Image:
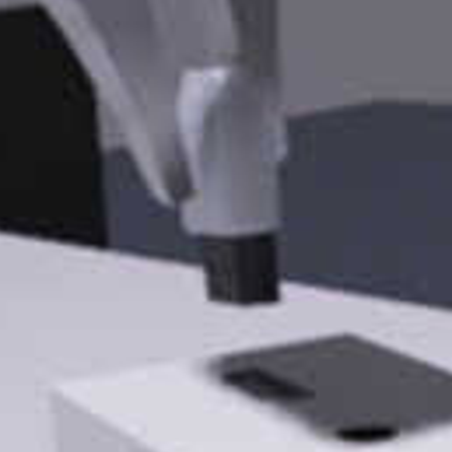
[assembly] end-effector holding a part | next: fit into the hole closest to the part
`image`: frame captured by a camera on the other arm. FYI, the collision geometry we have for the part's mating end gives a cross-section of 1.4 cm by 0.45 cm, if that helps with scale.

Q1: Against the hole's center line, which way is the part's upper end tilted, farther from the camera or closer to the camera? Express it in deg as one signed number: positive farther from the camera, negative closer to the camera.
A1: 5

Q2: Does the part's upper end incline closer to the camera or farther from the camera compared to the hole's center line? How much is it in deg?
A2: farther, 5°

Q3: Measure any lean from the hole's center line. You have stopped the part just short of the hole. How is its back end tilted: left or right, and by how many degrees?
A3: Left, 3°

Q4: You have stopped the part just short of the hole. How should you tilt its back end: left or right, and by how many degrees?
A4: Right, 3°

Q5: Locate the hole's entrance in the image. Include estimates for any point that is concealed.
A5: (262, 385)

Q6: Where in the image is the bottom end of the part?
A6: (240, 302)

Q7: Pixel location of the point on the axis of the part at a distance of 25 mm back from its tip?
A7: (217, 97)

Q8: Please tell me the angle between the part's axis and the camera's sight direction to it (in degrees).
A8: 83°

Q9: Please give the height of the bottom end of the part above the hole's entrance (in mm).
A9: 9 mm

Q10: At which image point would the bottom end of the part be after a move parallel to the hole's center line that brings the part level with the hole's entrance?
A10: (244, 377)
